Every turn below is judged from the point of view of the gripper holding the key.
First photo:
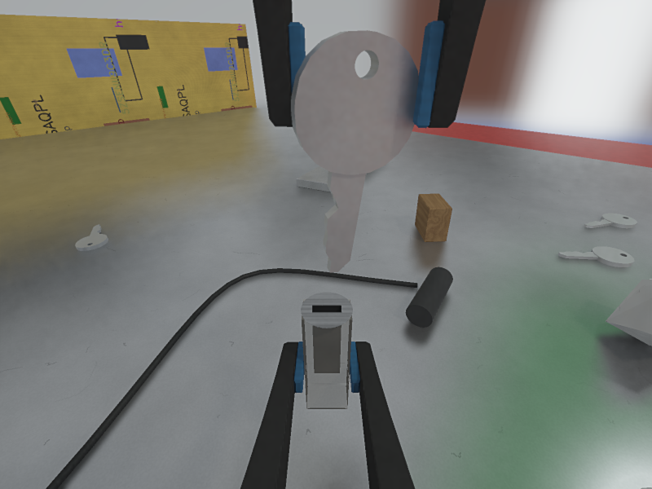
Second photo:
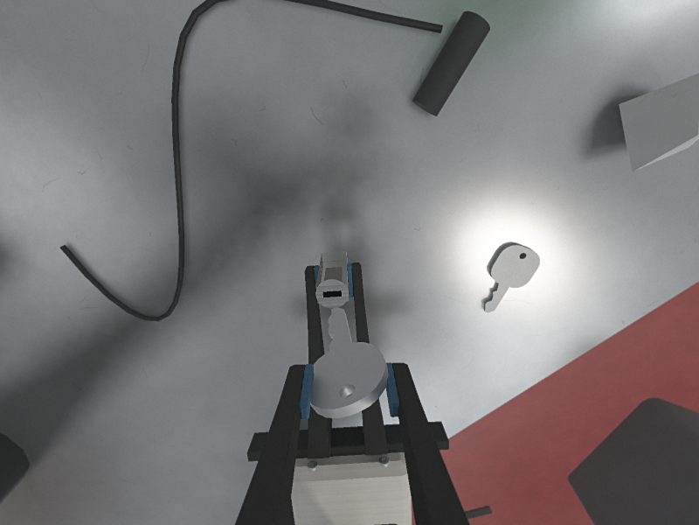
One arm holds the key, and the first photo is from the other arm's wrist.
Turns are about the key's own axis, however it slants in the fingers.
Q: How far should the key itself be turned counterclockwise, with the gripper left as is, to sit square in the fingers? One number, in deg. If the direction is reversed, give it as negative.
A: -19
